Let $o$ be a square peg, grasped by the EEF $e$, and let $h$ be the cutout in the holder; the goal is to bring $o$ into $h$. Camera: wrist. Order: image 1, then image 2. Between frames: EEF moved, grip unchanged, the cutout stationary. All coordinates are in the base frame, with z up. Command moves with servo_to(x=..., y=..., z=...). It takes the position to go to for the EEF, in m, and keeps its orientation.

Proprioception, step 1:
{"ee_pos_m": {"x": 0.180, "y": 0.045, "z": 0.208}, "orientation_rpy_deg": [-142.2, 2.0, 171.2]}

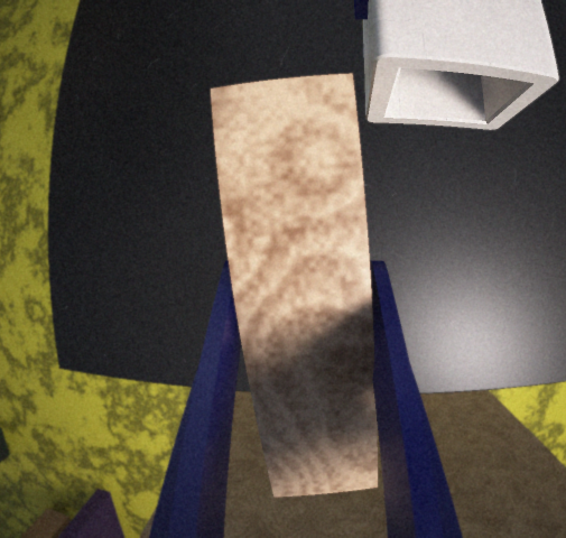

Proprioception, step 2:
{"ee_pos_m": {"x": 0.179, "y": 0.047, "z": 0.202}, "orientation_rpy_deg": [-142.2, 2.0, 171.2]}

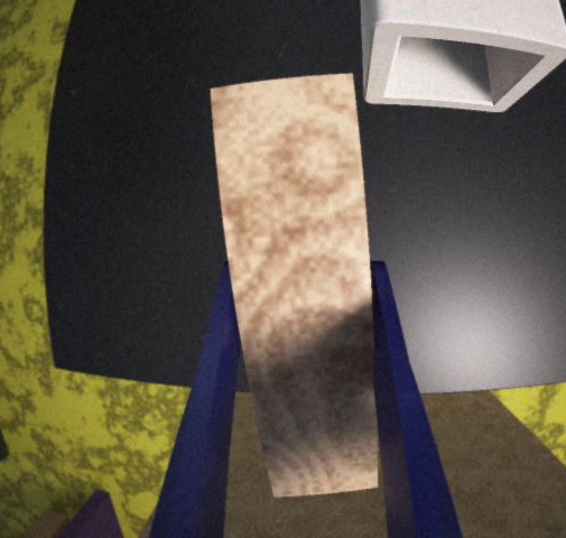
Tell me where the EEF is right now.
{"x": 0.179, "y": 0.047, "z": 0.202}

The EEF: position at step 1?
{"x": 0.180, "y": 0.045, "z": 0.208}

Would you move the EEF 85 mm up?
servo_to(x=0.179, y=0.047, z=0.287)
